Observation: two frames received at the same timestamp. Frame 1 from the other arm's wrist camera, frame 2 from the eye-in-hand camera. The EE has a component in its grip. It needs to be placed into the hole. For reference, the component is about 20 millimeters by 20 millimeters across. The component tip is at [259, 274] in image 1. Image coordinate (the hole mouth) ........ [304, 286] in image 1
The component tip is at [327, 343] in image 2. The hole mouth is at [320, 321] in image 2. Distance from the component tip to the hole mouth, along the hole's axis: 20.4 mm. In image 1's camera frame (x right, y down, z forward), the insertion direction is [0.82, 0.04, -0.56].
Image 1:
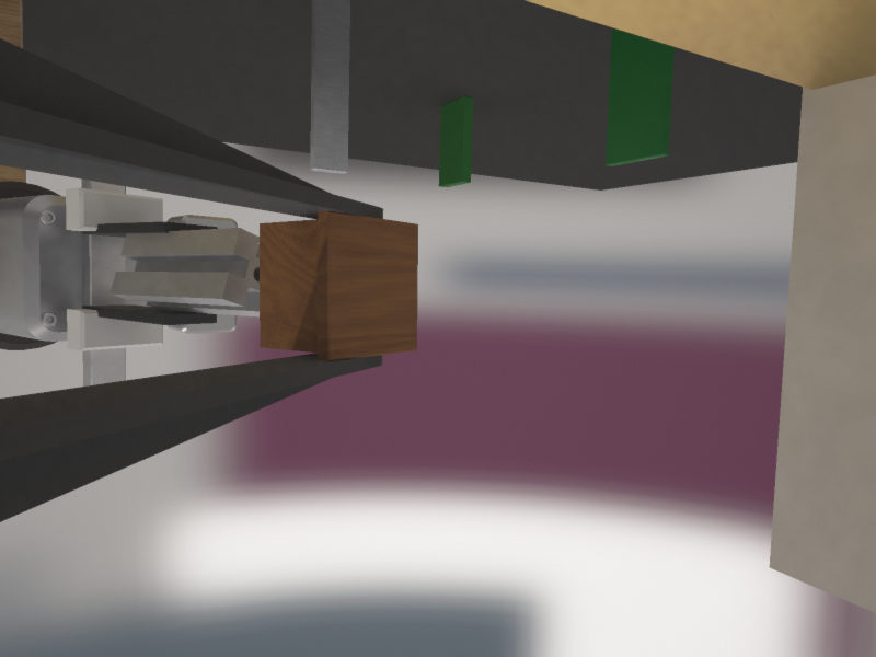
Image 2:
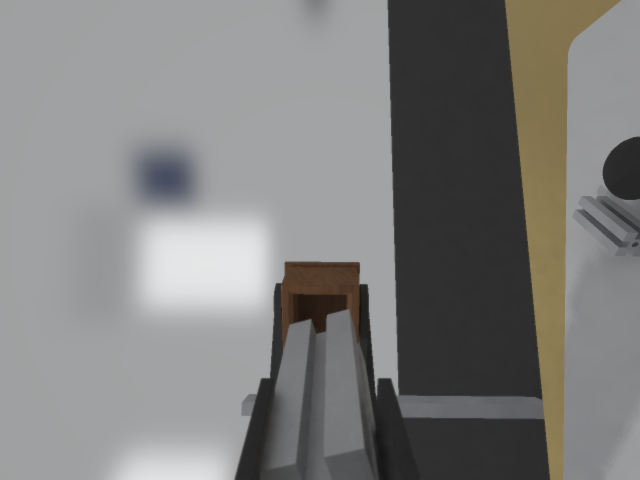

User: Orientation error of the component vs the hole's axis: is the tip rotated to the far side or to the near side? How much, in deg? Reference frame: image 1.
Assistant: Far side, 1°
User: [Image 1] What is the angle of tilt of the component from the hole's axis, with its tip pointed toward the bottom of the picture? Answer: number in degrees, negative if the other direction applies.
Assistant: 0
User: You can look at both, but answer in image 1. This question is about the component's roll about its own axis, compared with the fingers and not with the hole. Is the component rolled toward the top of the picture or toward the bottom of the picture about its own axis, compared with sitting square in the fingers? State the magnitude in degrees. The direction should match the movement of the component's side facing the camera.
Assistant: Up, 17°
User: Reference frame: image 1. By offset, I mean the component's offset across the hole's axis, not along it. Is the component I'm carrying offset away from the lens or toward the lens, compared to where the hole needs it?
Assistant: It's offset away from the lens.
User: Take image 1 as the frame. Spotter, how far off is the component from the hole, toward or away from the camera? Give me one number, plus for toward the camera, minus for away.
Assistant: -2 mm
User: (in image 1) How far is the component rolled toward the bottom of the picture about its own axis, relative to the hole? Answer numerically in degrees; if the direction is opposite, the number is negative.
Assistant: -17
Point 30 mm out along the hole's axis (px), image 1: [230, 285]
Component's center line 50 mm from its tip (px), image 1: [155, 273]
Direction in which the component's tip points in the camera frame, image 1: [0.83, 0.05, -0.55]
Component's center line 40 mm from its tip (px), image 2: [326, 439]
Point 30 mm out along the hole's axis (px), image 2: [316, 367]
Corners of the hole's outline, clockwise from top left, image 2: [292, 295], [348, 296], [347, 346], [293, 345]
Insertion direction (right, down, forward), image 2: [0.03, -0.25, 0.97]
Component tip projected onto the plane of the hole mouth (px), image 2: [328, 315]
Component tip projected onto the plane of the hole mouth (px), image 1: [311, 274]
